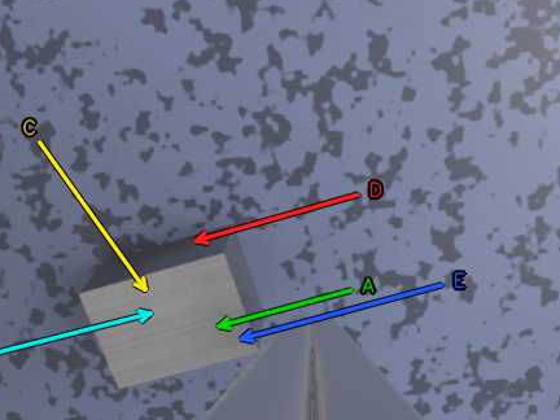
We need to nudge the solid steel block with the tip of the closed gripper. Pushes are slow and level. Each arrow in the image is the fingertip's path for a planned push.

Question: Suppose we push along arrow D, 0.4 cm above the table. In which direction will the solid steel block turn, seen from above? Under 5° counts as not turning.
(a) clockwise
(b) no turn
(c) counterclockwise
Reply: c
